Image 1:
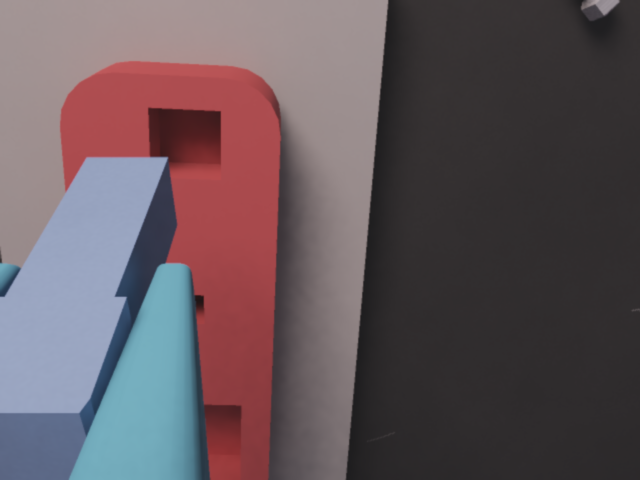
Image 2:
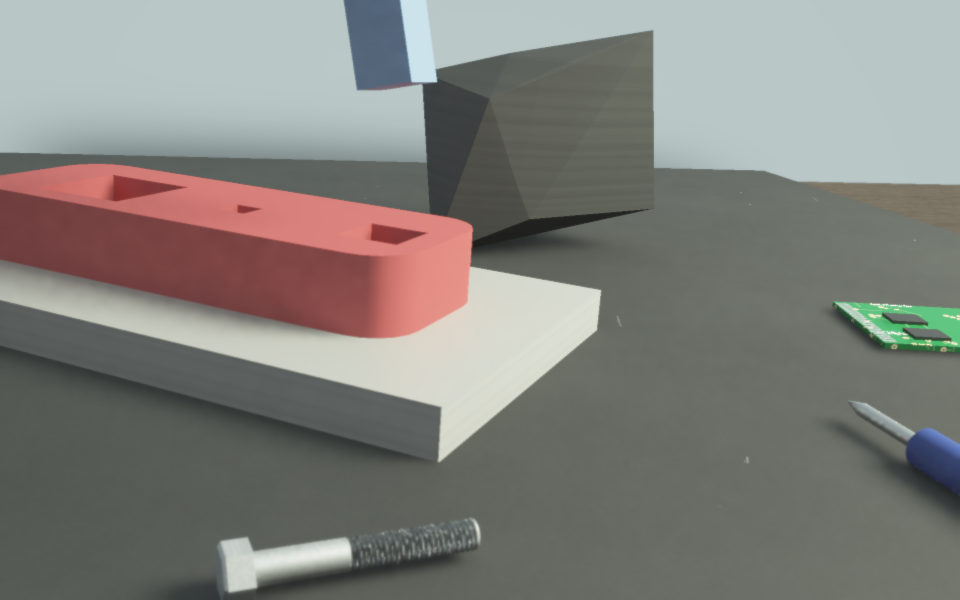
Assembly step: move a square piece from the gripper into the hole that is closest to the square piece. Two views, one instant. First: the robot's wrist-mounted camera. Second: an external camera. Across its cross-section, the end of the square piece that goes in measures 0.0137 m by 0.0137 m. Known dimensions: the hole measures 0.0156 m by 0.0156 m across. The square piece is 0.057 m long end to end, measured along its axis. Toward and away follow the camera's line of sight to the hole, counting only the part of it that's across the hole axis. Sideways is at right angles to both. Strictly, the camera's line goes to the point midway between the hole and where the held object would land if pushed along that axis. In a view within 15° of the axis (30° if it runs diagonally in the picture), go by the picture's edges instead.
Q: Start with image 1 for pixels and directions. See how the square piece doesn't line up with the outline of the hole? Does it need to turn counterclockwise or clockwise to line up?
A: clockwise
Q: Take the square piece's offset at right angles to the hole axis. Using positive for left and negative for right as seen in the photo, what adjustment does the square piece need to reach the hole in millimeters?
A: -3.5 mm
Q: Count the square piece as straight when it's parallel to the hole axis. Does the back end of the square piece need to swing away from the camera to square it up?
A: No
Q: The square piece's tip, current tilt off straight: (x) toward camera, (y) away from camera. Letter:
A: x
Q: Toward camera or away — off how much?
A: 2.5 mm away from the camera.
